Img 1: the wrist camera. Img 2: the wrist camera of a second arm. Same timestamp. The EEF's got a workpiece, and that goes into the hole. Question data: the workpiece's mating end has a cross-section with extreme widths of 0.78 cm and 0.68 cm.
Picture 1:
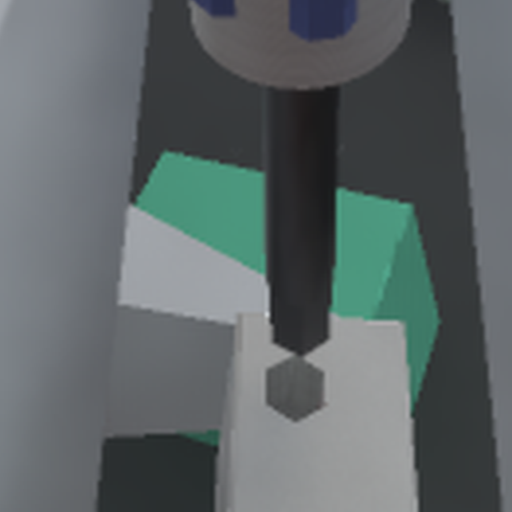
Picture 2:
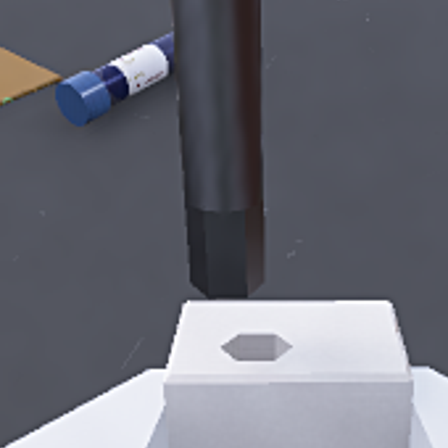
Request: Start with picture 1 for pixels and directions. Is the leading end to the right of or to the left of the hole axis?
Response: Left

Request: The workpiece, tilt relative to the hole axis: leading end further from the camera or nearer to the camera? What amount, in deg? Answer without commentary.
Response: Further, 2 degrees

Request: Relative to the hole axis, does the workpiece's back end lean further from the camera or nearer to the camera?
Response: Nearer

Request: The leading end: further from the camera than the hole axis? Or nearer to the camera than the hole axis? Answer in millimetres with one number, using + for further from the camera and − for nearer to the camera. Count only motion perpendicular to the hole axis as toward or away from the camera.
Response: 2.7

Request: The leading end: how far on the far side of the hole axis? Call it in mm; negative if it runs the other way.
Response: 2.7
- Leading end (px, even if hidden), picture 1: [299, 327]
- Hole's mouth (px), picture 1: [295, 387]
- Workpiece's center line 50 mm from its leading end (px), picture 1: [300, 12]
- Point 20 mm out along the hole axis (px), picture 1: [314, 279]
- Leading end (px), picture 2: [228, 286]
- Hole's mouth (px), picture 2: [256, 346]
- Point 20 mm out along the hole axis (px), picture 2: [250, 163]
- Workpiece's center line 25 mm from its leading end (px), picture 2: [217, 34]
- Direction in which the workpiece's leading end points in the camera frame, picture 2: [-0.02, 0.82, 0.57]
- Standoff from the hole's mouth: 7.2 mm
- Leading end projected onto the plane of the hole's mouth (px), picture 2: [231, 348]
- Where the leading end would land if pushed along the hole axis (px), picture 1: [293, 364]
